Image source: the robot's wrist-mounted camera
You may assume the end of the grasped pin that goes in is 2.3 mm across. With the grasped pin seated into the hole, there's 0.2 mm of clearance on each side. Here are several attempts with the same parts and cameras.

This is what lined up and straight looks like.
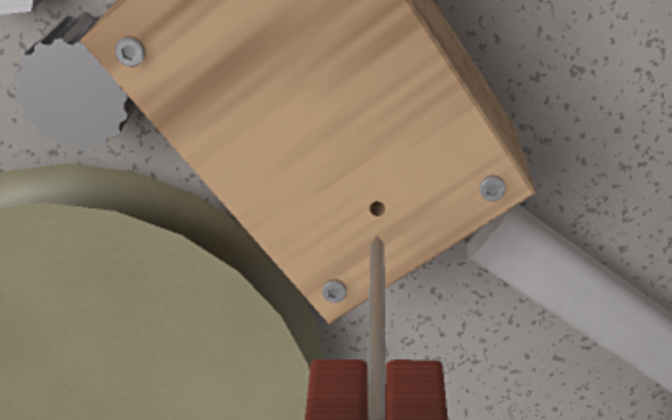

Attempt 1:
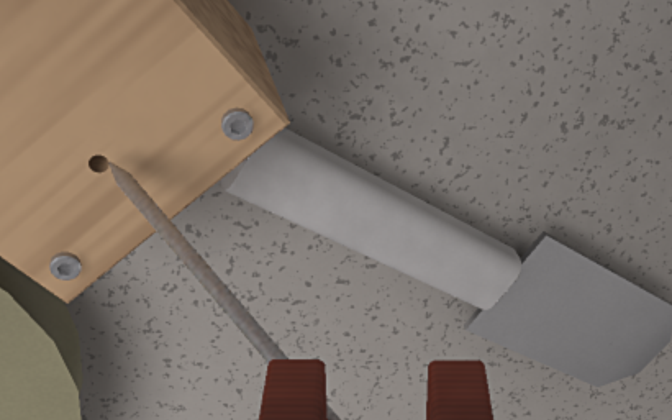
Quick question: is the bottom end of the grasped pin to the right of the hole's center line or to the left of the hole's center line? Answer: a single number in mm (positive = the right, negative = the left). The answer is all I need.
+1.5
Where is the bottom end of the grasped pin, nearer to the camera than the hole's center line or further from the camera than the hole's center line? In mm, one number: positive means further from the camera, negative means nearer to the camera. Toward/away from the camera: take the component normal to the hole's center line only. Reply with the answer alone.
-1.4
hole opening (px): (98, 163)
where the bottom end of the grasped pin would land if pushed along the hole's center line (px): (108, 154)
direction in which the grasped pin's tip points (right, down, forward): [-0.63, -0.71, 0.32]

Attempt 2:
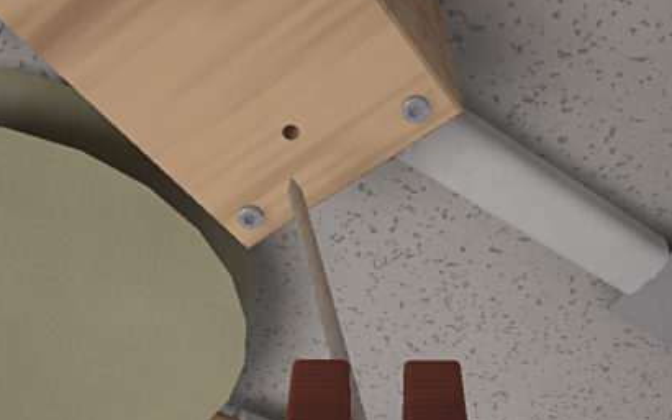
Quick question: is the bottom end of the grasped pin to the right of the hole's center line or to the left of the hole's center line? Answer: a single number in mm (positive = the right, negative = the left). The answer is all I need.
+0.1
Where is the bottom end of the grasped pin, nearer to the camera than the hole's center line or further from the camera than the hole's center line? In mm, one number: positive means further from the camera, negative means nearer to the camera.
+2.3
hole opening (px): (290, 132)
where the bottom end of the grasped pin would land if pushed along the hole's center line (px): (291, 145)
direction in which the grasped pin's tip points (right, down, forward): [-0.24, -0.74, 0.63]

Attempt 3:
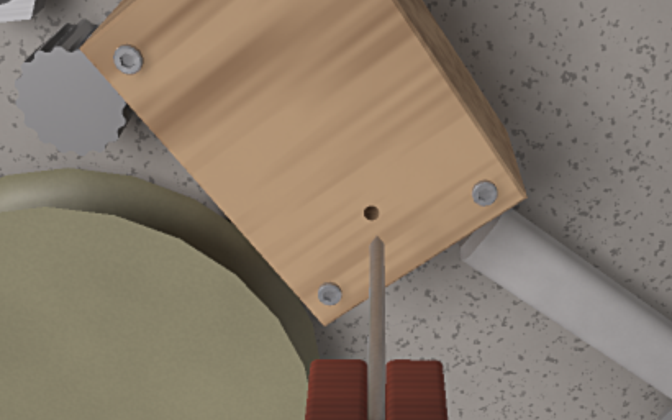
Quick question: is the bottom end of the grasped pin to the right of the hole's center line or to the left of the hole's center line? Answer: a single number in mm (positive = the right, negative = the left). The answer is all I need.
+1.0
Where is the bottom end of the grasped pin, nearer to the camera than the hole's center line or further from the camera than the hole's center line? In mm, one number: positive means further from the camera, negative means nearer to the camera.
-1.8
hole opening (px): (371, 213)
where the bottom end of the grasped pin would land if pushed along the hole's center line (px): (377, 203)
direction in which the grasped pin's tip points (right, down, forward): [-0.03, -0.60, 0.80]

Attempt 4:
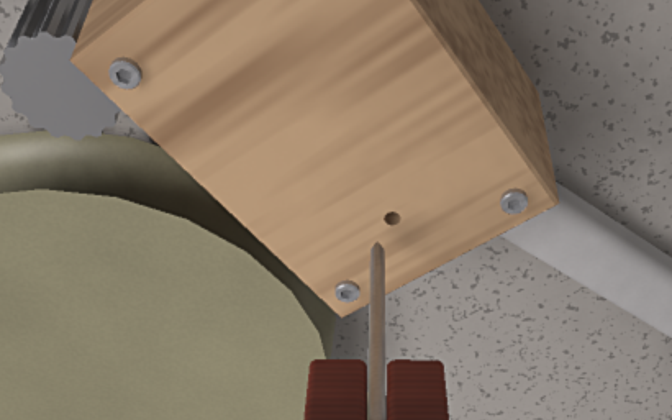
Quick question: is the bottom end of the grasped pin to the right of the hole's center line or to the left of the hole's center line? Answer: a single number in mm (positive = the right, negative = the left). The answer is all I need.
-2.4
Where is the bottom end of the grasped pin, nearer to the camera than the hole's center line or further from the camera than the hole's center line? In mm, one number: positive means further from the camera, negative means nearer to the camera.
+2.2
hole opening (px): (392, 218)
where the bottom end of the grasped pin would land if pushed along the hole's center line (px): (377, 229)
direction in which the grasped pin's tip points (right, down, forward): [-0.03, -0.59, 0.81]

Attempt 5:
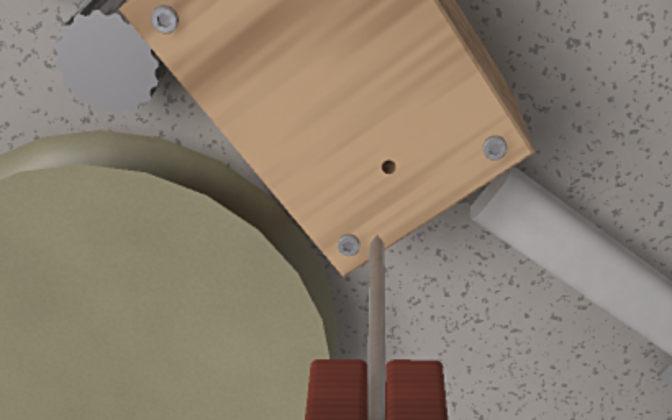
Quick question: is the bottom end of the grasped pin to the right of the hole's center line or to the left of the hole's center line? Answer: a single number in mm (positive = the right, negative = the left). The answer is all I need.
-2.1
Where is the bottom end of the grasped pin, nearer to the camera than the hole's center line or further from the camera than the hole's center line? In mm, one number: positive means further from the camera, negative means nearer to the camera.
+0.1
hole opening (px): (388, 167)
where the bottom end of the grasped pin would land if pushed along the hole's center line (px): (377, 167)
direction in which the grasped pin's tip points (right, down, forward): [-0.03, -0.60, 0.80]
